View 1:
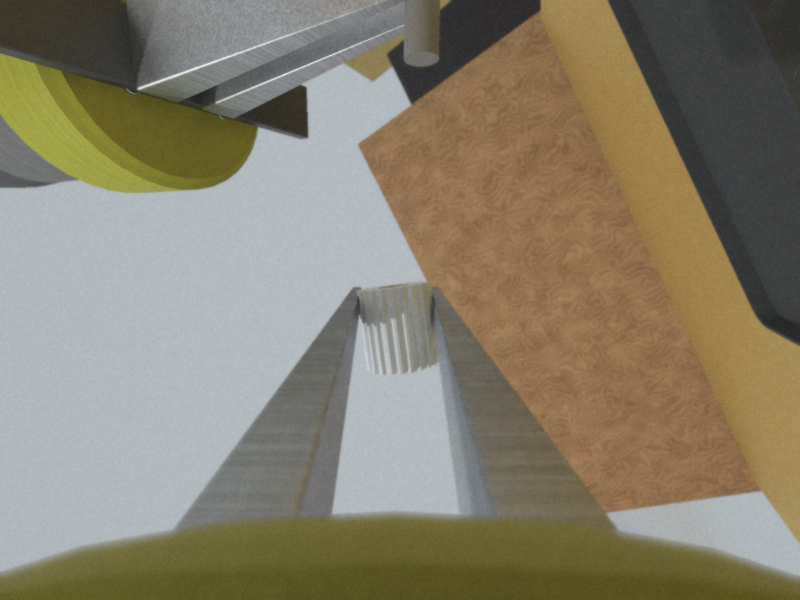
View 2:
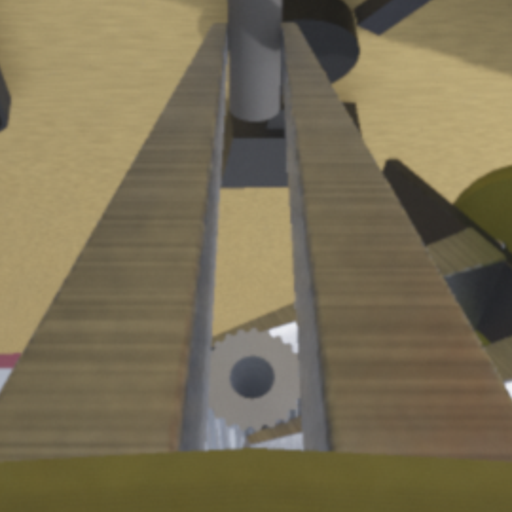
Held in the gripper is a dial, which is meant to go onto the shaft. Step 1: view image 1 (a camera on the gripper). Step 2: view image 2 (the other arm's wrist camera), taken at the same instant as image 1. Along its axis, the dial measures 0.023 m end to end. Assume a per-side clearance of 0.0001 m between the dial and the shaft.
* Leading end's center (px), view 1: (393, 286)
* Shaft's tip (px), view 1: (421, 59)
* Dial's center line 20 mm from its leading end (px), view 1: (402, 354)
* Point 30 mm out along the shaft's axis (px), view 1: (419, 185)
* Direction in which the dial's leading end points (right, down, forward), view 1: [-0.13, -0.99, -0.09]
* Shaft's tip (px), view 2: (254, 107)
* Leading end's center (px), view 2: (252, 376)
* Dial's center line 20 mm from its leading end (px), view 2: (254, 426)
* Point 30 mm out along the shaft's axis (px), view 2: (254, 242)
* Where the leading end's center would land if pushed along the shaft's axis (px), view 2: (251, 134)
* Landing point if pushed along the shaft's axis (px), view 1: (393, 66)
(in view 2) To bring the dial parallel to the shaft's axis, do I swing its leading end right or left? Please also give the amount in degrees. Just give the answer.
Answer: Right, 1°
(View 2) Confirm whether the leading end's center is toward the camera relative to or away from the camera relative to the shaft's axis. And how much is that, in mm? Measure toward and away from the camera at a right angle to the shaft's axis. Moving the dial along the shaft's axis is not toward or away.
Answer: Toward, 8.2 mm
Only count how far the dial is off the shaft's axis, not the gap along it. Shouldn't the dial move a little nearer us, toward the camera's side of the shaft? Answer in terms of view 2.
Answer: No
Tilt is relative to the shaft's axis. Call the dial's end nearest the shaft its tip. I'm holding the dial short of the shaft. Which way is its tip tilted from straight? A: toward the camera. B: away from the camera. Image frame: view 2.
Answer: A
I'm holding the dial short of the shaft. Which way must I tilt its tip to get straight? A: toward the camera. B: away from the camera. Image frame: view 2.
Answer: B
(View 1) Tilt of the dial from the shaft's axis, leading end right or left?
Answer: Left
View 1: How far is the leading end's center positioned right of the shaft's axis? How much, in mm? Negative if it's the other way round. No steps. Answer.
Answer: -7.1
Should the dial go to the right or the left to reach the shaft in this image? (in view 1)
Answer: The right
